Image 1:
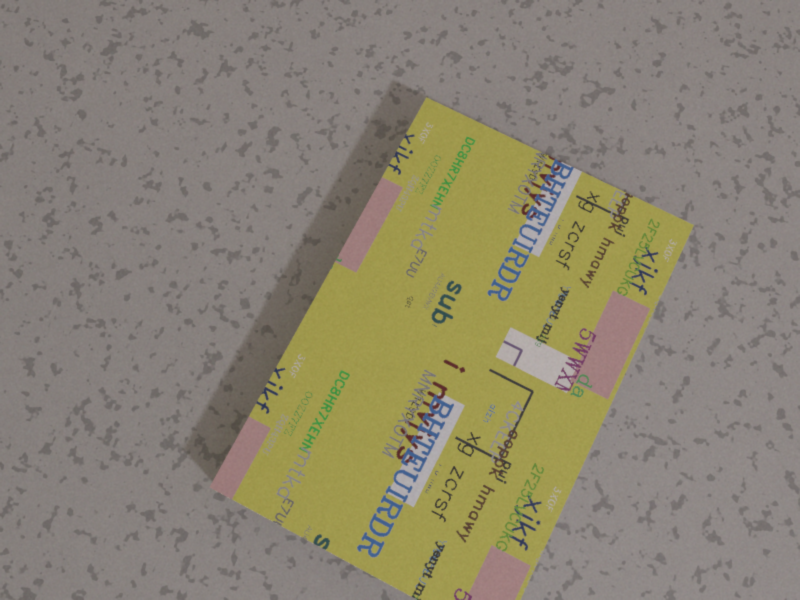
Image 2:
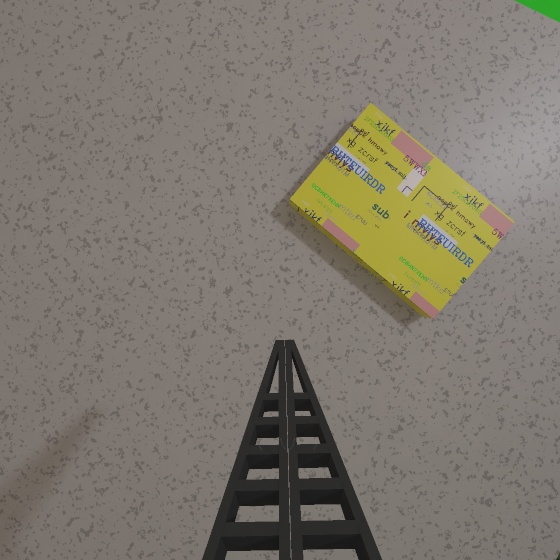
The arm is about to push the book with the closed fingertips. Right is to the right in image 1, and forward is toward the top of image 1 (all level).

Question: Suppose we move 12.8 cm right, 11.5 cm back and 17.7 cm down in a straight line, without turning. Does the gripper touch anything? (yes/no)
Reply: yes
